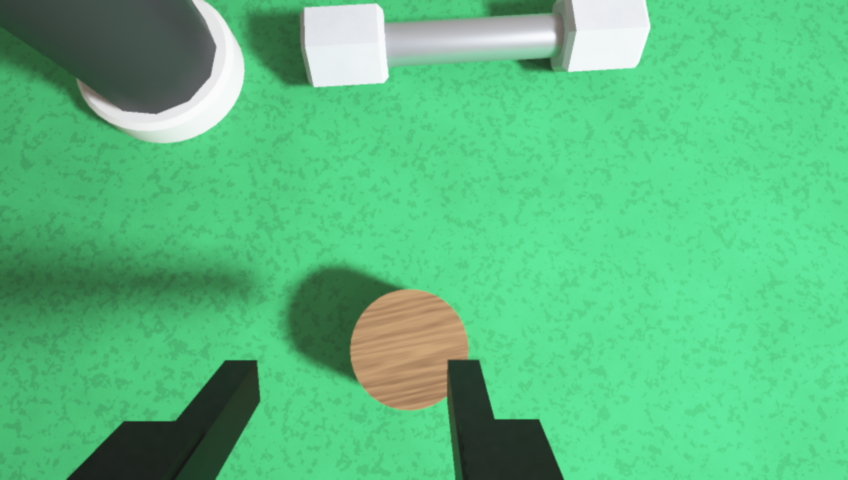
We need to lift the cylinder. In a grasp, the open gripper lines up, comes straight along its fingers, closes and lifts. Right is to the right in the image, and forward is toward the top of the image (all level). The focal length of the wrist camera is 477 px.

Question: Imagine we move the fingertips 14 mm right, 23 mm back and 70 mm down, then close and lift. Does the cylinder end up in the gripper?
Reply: No.

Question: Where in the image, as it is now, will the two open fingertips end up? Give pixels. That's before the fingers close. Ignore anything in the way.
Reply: [331, 418] and [466, 417]

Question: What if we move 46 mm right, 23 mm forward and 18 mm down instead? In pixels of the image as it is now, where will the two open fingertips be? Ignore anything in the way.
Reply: [394, 316] and [559, 315]

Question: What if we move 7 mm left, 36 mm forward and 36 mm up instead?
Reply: [201, 259] and [428, 259]
